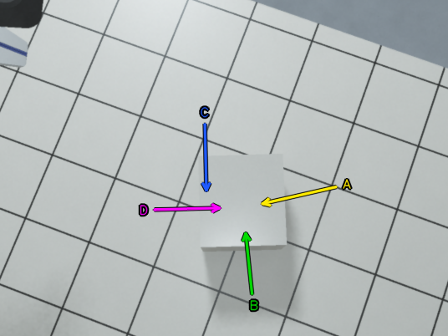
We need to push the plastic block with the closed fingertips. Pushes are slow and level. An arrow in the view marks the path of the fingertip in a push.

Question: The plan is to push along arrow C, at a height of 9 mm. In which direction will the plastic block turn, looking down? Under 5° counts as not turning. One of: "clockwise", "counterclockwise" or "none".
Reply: counterclockwise

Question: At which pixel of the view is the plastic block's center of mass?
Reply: [241, 204]

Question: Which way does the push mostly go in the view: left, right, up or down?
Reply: down

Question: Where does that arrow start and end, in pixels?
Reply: From [204, 124] to [206, 190]
